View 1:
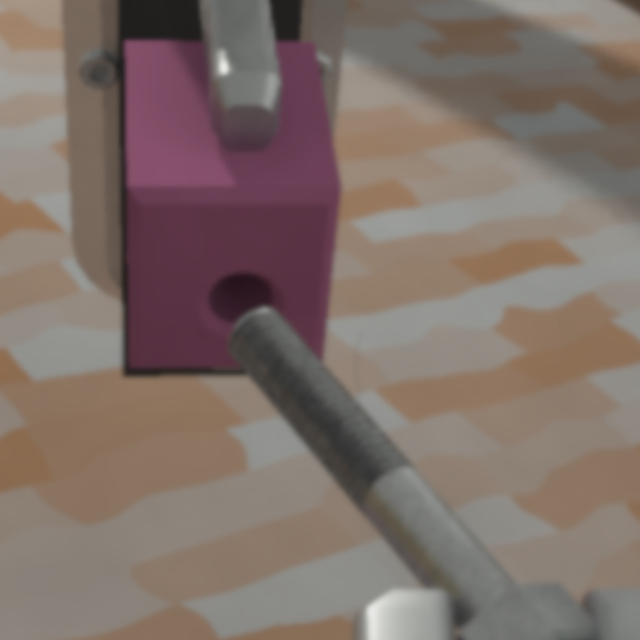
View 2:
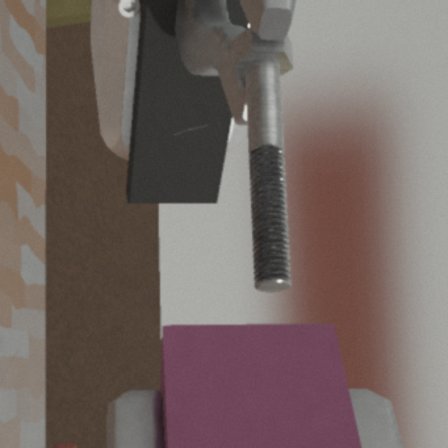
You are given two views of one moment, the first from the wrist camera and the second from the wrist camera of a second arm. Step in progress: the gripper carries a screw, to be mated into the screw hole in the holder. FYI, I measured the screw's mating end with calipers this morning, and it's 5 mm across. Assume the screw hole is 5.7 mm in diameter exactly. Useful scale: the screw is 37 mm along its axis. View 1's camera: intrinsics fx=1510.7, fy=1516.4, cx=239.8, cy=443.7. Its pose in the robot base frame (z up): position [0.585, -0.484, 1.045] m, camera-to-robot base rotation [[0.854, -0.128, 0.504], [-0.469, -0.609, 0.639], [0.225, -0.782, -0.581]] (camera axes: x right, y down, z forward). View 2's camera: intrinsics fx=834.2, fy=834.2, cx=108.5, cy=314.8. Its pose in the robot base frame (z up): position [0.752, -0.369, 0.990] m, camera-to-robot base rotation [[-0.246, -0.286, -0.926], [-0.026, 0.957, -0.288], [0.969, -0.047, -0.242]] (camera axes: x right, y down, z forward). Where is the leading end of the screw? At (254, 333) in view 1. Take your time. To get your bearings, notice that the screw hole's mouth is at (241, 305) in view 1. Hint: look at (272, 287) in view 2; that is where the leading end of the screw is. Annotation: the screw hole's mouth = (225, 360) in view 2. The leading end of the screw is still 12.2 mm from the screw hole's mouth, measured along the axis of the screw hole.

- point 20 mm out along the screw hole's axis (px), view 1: (257, 470)
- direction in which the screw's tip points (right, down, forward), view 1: [-0.48, -0.62, 0.62]
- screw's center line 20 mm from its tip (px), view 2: (266, 149)
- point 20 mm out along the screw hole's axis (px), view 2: (213, 246)
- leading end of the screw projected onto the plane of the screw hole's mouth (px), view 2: (284, 360)
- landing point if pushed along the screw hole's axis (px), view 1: (244, 238)

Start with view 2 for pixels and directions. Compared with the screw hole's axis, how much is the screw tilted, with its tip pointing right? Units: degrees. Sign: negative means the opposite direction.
-5

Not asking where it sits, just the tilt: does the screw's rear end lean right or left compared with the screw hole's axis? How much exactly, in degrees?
5° right

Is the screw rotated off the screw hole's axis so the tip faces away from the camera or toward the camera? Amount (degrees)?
25° away

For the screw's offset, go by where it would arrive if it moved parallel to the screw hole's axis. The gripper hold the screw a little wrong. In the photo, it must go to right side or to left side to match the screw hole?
Left side

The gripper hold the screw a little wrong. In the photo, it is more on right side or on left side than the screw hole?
Right side

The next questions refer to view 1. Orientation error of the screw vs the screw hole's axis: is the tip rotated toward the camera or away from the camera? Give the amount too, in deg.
3° toward

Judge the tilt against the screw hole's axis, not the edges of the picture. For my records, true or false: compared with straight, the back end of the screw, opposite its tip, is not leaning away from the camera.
False
